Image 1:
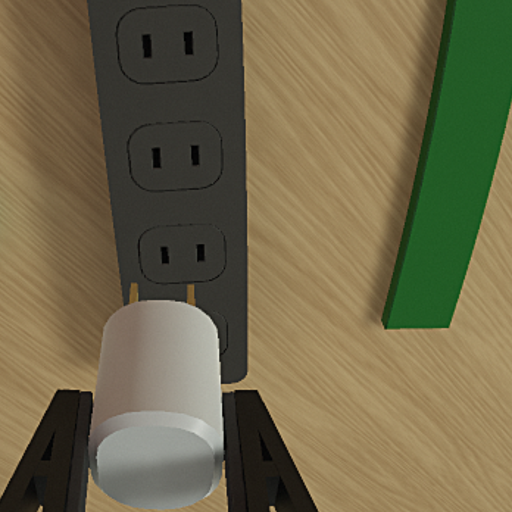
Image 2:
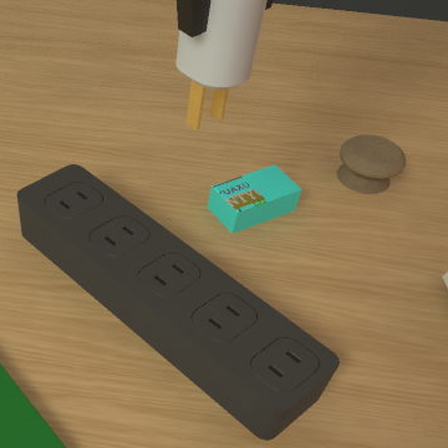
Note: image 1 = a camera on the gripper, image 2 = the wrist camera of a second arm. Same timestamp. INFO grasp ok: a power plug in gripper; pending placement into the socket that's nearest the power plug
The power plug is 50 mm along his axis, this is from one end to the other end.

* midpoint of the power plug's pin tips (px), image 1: x=162, y=293
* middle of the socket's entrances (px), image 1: x=175, y=157
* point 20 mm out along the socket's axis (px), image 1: x=176, y=185
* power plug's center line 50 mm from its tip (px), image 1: x=155, y=470
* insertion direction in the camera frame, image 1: [0.00, -0.50, 0.87]
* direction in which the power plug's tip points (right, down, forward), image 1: [0.02, -0.53, 0.85]
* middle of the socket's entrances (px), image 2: x=169, y=274
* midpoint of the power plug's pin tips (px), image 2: x=204, y=122
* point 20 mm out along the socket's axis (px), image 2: x=174, y=242
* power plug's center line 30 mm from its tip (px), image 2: x=218, y=34
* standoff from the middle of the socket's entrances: 77.6 mm
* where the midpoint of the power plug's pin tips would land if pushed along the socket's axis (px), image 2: x=178, y=273
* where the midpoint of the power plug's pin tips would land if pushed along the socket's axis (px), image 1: x=162, y=151

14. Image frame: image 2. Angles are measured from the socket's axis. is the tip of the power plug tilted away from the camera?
no

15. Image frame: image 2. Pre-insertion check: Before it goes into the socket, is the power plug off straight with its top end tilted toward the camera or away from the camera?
Its top end is tilted 2° away from the camera.

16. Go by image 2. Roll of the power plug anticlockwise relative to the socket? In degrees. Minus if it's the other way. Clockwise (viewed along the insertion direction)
-4

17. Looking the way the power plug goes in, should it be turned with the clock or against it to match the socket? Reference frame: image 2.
Against it

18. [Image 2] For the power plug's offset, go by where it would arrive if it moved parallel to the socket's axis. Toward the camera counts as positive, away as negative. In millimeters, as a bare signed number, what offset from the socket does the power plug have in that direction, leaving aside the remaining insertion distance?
-1.6

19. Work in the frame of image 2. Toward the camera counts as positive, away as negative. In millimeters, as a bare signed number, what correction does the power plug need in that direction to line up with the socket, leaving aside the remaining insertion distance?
1.6

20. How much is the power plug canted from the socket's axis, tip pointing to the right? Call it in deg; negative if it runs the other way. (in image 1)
1

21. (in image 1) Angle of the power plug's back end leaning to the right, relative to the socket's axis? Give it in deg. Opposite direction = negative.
-1
